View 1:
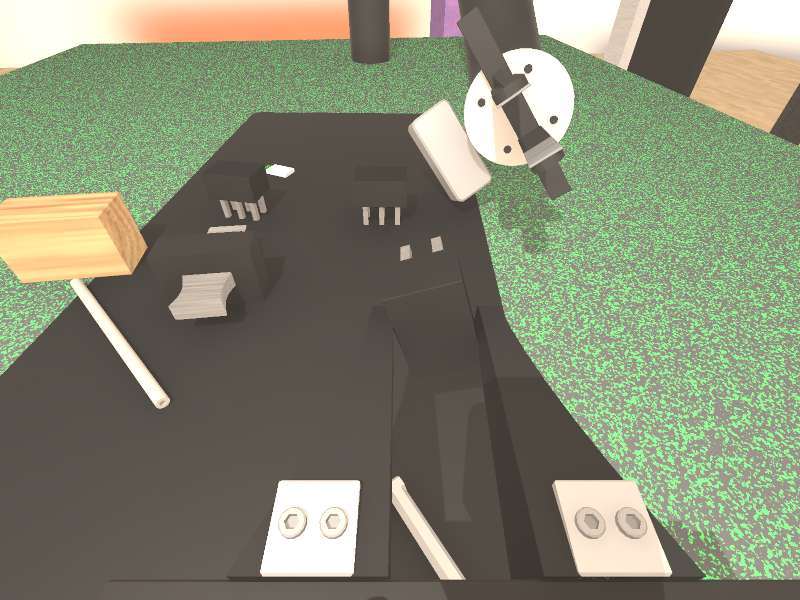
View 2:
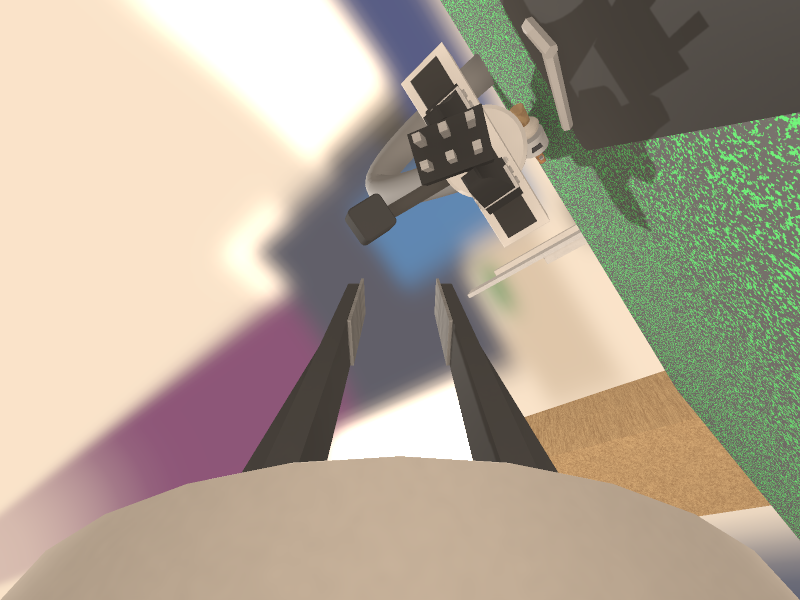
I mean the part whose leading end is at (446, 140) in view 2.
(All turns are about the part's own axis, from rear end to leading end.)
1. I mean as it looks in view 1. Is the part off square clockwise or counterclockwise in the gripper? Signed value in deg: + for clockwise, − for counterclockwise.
-17

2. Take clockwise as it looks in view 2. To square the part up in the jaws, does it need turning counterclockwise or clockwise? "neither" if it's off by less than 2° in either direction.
counterclockwise

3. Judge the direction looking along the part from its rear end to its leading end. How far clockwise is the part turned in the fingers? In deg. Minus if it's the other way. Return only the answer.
-17

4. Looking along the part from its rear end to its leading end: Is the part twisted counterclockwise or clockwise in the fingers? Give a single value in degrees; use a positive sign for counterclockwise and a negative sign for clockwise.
+17
